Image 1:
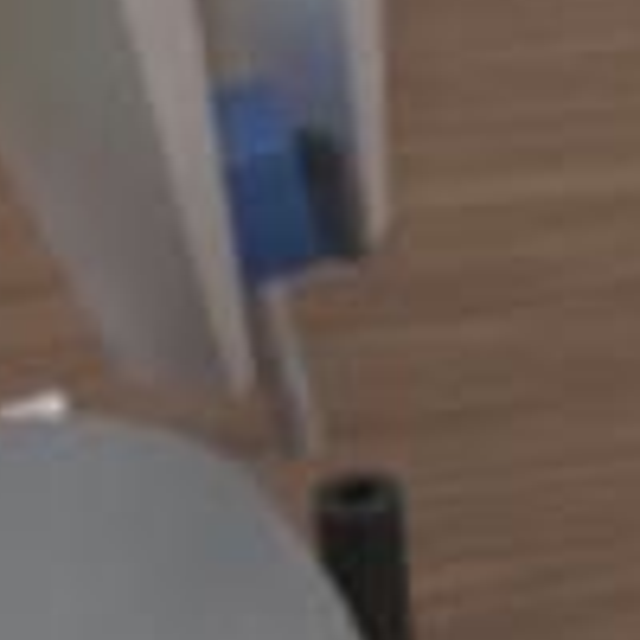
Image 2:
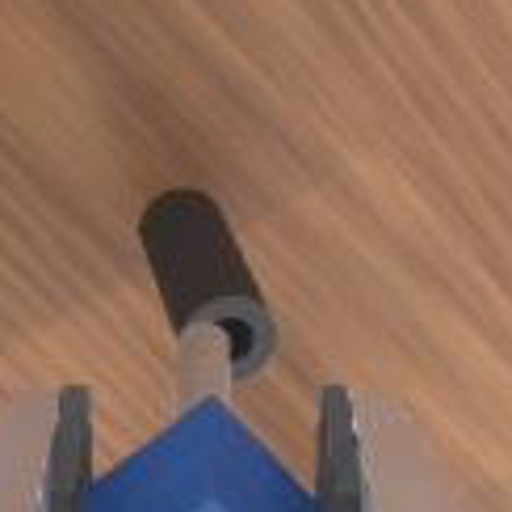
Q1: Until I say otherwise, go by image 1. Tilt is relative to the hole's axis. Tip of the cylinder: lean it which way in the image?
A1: Left
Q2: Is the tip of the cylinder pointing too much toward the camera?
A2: No
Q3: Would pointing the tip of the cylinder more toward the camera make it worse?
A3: No
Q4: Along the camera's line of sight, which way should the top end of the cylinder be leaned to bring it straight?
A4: Away from the camera
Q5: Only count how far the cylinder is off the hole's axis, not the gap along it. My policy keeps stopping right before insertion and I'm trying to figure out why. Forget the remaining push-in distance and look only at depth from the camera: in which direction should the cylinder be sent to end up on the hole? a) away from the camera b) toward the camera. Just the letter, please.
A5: a
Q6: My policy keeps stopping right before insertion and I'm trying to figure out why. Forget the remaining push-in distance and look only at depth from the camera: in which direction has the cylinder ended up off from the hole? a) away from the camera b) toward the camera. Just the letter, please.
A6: b
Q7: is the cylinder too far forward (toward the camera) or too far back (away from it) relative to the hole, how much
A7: too far forward, 1.1 mm
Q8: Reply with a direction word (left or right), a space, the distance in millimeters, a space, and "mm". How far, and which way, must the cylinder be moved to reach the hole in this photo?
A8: right 6.0 mm
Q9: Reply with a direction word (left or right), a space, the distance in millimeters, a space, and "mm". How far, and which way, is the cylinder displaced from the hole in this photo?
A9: left 6.0 mm
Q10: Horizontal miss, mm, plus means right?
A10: -6.0 mm
